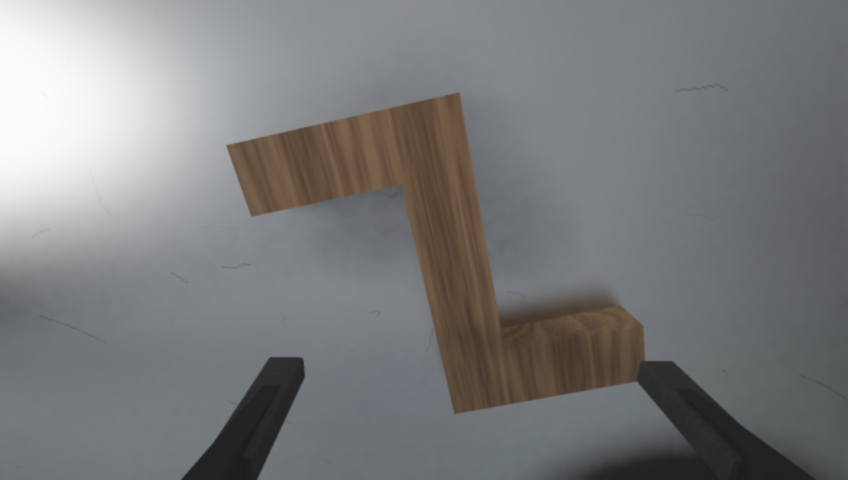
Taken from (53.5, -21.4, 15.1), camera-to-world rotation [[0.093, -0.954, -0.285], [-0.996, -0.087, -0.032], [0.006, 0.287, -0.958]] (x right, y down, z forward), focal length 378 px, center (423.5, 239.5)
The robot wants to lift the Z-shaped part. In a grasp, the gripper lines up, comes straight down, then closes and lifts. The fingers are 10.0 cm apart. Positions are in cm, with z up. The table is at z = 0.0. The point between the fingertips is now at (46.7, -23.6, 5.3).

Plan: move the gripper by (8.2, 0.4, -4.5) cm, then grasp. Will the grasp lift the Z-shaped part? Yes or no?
No

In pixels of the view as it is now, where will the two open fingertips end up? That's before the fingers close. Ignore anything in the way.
(331, 87) and (614, 92)

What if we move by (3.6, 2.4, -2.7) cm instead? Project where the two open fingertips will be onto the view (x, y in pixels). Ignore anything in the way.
(258, 223) and (553, 227)

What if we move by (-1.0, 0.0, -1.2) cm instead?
(315, 371) and (610, 374)

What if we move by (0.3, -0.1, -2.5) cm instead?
(327, 319) and (604, 323)

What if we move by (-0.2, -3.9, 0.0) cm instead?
(433, 383) and (759, 386)

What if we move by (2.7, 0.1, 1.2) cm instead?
(286, 301) and (686, 306)

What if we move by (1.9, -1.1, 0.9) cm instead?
(336, 327) and (713, 332)

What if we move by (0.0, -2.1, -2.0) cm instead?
(381, 337) and (664, 340)
